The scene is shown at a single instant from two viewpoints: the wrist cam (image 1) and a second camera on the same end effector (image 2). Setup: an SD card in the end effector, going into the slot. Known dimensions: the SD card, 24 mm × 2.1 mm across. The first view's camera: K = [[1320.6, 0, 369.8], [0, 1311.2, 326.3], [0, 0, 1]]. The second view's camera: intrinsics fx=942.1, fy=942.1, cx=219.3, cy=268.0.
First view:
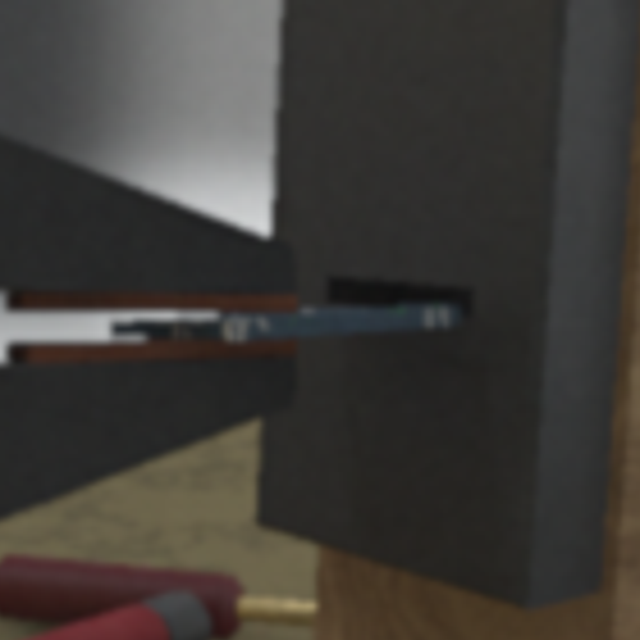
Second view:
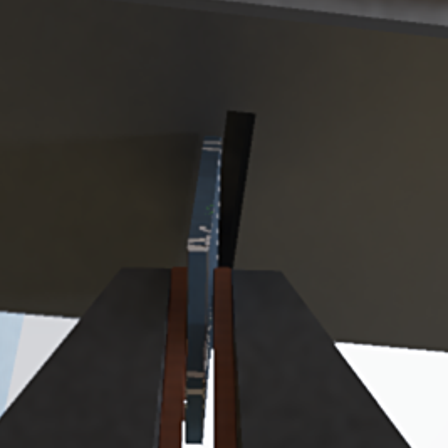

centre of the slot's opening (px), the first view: (395, 296)
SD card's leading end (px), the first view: (392, 316)
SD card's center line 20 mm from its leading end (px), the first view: (256, 324)
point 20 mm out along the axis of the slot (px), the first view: (271, 295)
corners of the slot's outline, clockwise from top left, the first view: (327, 275), (474, 288), (472, 319), (325, 303)
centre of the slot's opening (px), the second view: (229, 200)
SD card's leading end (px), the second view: (210, 221)
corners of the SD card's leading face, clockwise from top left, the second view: (204, 135), (221, 135), (216, 300), (200, 299)
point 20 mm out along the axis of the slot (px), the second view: (231, 282)
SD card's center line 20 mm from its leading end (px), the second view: (202, 295)
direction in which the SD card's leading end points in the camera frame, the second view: [0.04, -0.47, 0.88]
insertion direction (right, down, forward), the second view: [0.00, -0.54, 0.84]
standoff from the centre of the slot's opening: 2.5 mm
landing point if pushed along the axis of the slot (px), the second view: (210, 212)
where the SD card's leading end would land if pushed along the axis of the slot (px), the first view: (407, 316)

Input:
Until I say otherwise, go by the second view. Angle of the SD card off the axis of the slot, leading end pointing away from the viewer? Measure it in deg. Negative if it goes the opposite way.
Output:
5

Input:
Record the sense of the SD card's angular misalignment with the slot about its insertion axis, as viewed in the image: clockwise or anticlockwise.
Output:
anticlockwise

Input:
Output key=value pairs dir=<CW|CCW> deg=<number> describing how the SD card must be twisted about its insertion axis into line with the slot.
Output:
dir=CW deg=5

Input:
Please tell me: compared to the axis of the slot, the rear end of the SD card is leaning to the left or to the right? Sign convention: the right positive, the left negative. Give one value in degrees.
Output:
-2

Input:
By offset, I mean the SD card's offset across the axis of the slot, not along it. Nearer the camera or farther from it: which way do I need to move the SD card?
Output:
Nearer the camera.

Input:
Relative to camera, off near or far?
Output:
Far

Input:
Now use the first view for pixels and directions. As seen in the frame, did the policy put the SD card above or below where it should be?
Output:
Below

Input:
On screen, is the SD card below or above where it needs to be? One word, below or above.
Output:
below
